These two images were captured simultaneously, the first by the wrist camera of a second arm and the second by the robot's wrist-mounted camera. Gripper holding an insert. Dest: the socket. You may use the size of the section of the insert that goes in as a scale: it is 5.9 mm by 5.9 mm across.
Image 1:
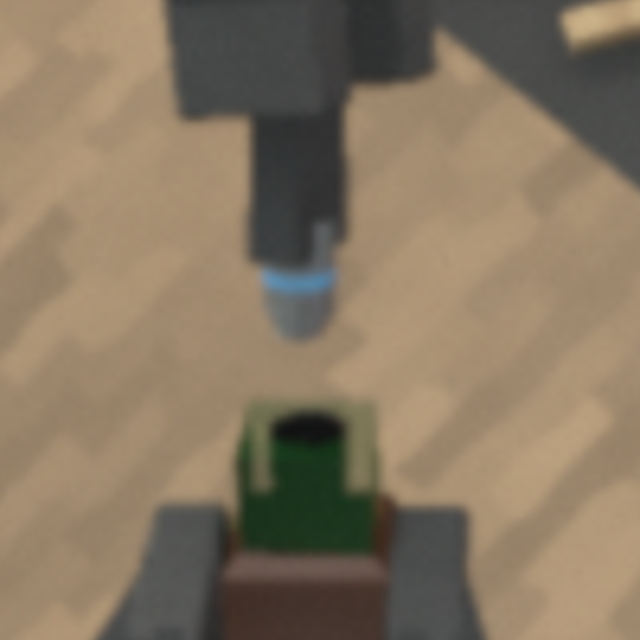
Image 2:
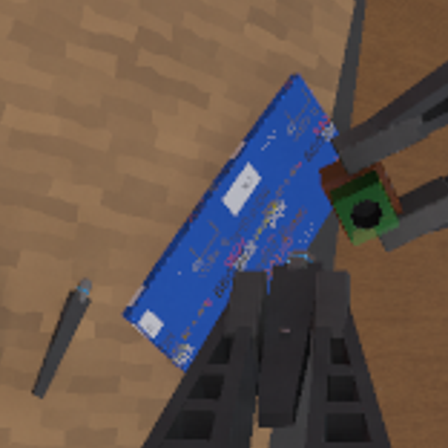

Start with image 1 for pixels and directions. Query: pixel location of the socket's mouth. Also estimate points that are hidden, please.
(308, 428)
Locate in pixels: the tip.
(299, 334)
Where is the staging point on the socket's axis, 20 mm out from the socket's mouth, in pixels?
(302, 191)
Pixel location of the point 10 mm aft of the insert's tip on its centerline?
(299, 224)
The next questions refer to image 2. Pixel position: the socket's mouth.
(366, 214)
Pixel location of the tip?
(301, 258)
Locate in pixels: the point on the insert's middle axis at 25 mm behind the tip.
(292, 315)
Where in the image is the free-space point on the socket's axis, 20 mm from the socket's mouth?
(375, 251)
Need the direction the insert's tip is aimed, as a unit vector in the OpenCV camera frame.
[0.00, -0.48, 0.88]
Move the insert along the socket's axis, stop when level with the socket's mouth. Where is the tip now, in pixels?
(301, 256)
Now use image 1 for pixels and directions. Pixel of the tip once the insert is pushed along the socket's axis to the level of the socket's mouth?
(299, 346)
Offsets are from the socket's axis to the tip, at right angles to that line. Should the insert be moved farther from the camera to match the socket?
No
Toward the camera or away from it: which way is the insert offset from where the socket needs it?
Away
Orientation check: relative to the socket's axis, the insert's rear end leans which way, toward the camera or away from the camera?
Away
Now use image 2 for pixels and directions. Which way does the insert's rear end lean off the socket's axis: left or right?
Left
